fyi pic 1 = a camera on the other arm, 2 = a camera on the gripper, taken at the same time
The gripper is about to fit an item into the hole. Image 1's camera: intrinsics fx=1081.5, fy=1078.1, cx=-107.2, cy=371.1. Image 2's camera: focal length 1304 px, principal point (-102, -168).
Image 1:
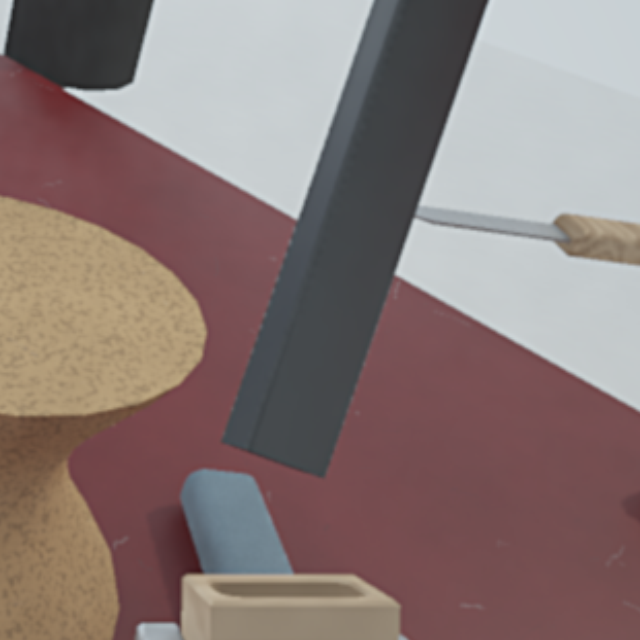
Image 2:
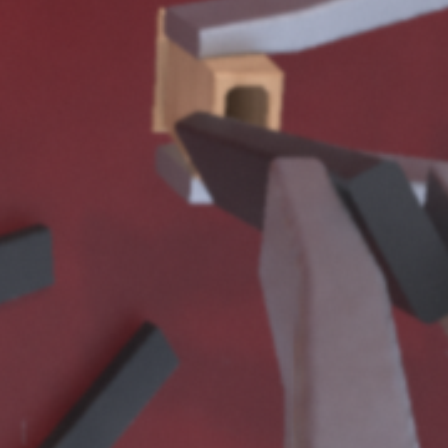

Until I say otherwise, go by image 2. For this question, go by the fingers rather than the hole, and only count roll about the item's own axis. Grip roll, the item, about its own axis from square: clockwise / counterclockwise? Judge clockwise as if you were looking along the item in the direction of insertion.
Counterclockwise
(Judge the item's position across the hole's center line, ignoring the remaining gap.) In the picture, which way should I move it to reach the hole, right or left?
right
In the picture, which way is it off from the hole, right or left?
left
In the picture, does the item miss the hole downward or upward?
It misses upward in the picture.
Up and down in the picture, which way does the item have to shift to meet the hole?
Down
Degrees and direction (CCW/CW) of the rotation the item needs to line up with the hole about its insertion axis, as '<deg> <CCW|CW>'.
27 CW
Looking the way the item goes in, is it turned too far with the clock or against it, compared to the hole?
Against it
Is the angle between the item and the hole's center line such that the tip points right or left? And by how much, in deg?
4° right
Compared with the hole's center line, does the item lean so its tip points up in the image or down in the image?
Down
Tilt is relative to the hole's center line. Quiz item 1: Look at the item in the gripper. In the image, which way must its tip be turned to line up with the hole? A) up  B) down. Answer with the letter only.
A
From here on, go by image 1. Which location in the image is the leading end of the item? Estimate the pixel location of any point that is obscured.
(273, 460)
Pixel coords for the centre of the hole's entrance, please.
(286, 587)
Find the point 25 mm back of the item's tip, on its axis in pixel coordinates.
(343, 255)
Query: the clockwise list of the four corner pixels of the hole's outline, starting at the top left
(205, 578), (345, 578), (372, 596), (224, 596)
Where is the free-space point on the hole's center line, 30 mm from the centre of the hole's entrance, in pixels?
(294, 307)
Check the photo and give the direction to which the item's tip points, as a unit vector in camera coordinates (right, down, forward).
[-0.33, 0.95, 0.00]
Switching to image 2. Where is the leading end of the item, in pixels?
(208, 158)
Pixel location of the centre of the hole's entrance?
(245, 134)
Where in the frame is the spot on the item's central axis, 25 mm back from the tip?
(253, 176)
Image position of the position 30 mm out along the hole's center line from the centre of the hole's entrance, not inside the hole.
(318, 225)
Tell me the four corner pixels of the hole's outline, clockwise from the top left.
(226, 86), (271, 86), (264, 180), (220, 181)
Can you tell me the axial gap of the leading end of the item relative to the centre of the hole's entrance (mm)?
12.2
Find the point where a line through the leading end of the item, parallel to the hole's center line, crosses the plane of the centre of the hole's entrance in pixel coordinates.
(185, 125)
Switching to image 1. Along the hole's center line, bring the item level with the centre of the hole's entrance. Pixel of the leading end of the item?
(270, 564)
